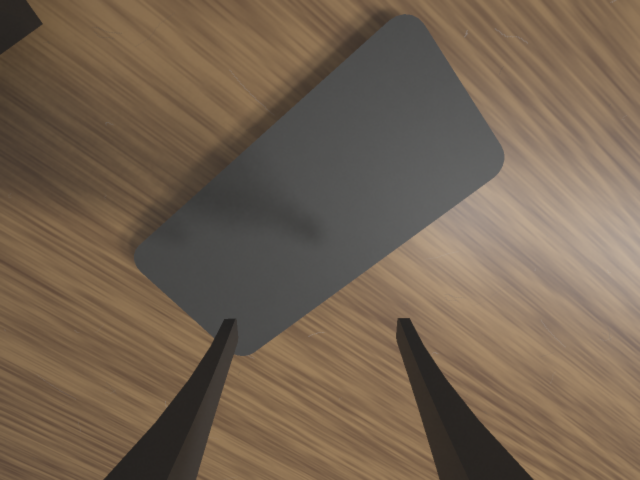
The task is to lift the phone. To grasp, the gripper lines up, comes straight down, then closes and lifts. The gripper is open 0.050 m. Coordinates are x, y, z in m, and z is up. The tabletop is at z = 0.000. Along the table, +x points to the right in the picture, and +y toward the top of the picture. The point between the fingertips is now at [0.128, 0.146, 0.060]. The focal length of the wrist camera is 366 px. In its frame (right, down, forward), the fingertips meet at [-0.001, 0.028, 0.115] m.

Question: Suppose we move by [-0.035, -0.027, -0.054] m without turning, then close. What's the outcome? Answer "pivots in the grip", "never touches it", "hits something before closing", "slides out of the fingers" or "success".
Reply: hits something before closing

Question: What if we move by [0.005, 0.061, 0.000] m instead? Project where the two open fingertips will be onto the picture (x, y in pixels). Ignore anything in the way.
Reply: [237, 125] and [432, 125]

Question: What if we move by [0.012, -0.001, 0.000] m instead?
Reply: [275, 331] and [433, 330]

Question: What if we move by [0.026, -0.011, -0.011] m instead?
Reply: [318, 338] and [460, 337]

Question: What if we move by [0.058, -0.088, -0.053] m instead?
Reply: [380, 410] and [473, 409]

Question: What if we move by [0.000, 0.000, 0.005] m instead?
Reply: [234, 336] and [399, 335]
